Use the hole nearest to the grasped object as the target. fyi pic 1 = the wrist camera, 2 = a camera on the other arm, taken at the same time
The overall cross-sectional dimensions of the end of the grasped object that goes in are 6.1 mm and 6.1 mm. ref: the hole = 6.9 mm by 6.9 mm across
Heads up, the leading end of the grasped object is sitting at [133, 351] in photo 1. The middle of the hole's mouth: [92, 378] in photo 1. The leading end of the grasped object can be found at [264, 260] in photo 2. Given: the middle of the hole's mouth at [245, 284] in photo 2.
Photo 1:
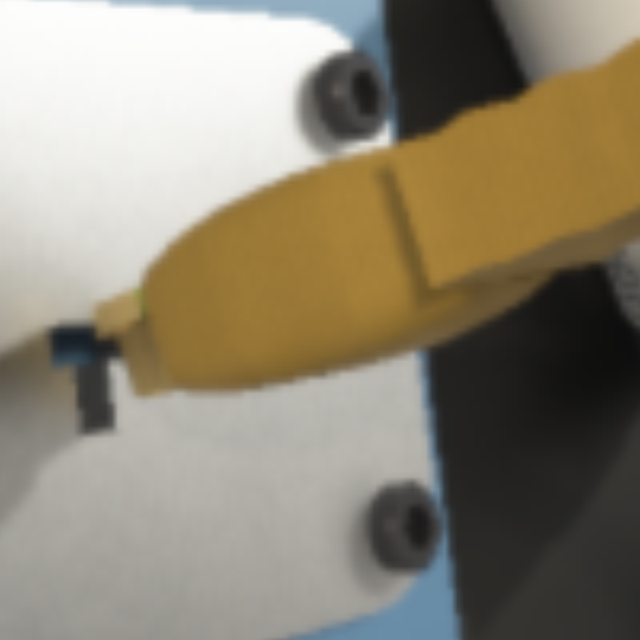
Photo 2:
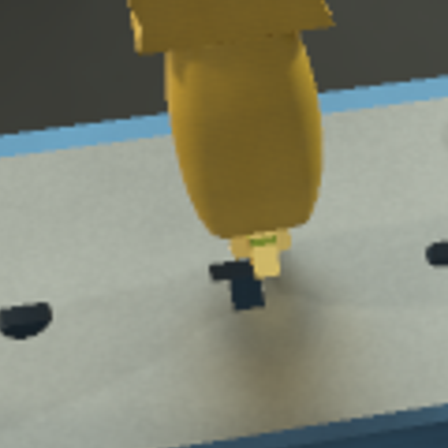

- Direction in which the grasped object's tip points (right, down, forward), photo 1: [-0.77, 0.35, 0.53]
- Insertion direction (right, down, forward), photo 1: [-0.81, 0.16, 0.56]
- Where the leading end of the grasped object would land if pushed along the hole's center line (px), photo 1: [114, 353]
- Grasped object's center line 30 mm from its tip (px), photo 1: [531, 195]
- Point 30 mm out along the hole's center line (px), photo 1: [512, 330]

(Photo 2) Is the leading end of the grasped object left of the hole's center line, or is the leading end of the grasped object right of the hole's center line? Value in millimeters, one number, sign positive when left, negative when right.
-2.1

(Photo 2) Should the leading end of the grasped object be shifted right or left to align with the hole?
Left

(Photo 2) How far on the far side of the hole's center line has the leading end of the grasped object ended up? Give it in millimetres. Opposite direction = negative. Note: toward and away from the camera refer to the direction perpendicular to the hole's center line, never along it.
1.4

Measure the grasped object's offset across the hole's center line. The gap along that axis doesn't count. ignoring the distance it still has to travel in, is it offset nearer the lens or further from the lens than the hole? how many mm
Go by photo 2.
further from the lens, 1.4 mm
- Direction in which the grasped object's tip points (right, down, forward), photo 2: [0.03, 0.80, 0.59]
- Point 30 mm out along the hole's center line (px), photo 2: [216, 62]

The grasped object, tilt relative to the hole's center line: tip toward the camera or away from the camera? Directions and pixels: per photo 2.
Toward

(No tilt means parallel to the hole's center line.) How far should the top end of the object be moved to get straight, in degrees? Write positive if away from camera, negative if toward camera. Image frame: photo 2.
-11°
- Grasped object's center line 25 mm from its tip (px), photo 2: [235, 48]
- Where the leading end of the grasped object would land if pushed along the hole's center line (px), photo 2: [265, 271]

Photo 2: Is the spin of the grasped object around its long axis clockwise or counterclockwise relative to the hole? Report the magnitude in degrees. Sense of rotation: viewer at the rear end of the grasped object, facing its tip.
Counterclockwise, 2 deg

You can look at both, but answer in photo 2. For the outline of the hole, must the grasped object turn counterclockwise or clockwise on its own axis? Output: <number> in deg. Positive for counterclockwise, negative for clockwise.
-2

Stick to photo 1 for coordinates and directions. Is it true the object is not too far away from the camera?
No

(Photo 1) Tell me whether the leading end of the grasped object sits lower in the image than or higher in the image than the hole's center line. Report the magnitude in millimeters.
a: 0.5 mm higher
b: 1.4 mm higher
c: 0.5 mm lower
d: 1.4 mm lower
b
